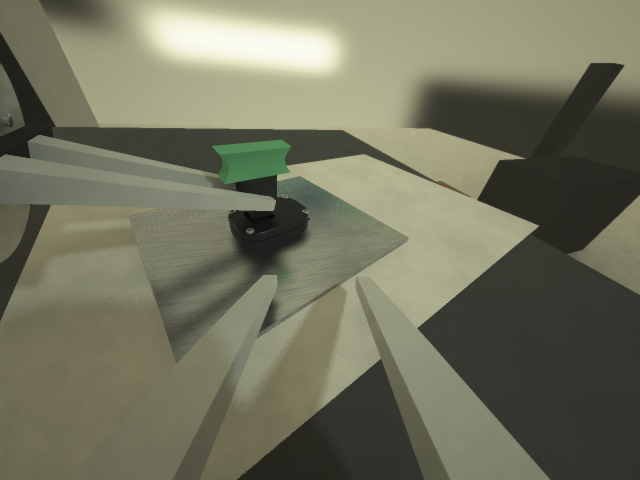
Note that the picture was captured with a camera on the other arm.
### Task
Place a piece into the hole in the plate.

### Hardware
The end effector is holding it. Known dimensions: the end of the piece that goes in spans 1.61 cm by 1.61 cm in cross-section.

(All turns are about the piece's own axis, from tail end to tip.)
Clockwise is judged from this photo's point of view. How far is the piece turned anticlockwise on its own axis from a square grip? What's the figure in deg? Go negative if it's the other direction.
2
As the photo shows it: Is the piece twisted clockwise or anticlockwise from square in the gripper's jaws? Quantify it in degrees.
Anticlockwise, 2°
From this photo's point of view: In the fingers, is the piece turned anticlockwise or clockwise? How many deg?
Anticlockwise, 2°
